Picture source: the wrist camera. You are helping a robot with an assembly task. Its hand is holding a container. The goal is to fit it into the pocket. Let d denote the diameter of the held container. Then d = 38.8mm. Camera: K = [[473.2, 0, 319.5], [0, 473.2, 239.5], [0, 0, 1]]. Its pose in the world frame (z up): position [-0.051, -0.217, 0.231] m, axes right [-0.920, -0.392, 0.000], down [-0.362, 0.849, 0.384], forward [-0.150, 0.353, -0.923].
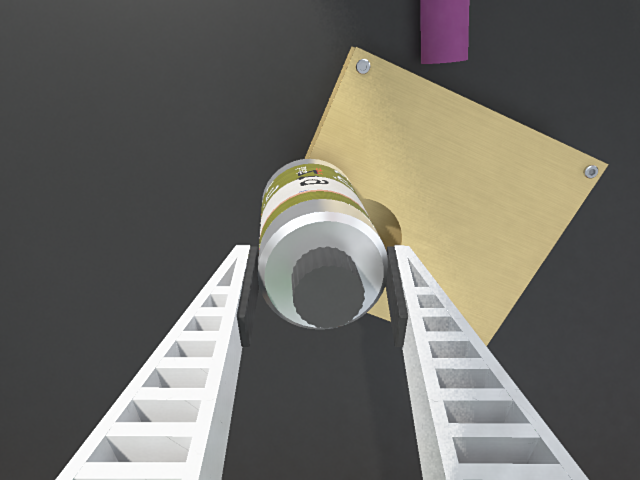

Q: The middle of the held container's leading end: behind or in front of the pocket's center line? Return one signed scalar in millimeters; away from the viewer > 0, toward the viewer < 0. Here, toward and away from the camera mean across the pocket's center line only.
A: -22.4
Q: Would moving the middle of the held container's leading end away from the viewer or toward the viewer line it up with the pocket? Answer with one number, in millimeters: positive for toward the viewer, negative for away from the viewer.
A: -22.4
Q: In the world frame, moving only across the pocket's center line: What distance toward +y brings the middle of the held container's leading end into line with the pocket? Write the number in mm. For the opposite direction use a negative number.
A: 10.3
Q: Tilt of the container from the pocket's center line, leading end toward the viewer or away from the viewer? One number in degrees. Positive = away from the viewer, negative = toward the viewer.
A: -1
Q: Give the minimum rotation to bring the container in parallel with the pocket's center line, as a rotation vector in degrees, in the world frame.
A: [-1, 5, 0]
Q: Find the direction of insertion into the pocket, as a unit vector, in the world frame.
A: [0.00, 0.00, -1.00]
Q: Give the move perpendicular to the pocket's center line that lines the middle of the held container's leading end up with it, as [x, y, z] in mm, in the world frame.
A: [-28.2, 10.3, 0.0]
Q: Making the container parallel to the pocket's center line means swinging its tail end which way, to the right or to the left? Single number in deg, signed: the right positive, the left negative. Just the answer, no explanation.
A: -5
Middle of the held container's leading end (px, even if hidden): (308, 203)
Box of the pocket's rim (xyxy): [314, 198, 401, 279]
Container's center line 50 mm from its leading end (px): (319, 253)
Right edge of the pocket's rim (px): (401, 236)
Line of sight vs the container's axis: 19°
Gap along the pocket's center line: 9.3 mm
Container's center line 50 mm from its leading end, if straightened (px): (305, 252)
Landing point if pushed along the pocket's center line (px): (309, 196)
